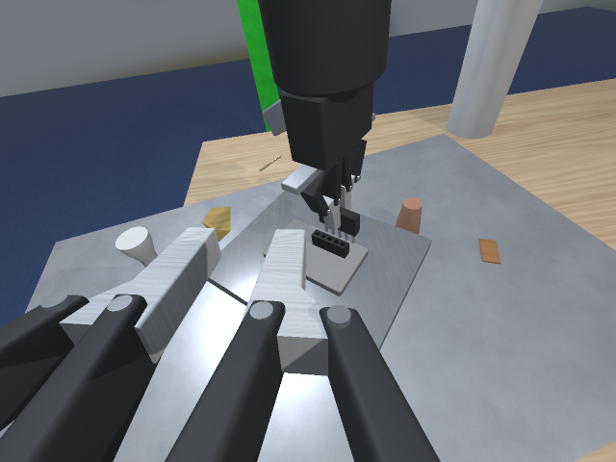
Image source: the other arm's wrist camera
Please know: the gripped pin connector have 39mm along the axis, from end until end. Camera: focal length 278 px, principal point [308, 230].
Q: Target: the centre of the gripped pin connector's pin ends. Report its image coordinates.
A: [339, 236]
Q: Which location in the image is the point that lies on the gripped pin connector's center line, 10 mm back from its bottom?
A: [339, 230]
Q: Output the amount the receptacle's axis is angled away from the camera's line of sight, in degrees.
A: 41.5°
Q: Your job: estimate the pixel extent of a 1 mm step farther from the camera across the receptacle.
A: 0.7
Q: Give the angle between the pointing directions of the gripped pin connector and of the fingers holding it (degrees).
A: 0.0°
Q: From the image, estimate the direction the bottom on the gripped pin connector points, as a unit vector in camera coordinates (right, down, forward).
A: [0.12, 0.66, 0.74]
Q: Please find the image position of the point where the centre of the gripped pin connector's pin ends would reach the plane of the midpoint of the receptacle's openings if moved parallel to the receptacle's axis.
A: [340, 242]
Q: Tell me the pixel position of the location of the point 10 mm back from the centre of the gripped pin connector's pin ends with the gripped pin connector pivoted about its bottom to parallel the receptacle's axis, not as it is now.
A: [339, 229]
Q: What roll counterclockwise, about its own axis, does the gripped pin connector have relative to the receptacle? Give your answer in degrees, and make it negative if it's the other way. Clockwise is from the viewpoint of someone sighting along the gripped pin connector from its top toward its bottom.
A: -2.0
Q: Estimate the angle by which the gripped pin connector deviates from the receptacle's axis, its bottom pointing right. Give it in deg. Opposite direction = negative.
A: 1.0
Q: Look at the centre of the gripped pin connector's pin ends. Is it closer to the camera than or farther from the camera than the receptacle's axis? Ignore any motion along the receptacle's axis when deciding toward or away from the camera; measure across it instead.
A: Closer
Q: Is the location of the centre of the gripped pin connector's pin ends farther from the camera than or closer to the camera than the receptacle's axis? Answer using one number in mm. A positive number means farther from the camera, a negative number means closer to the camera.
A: -6.5
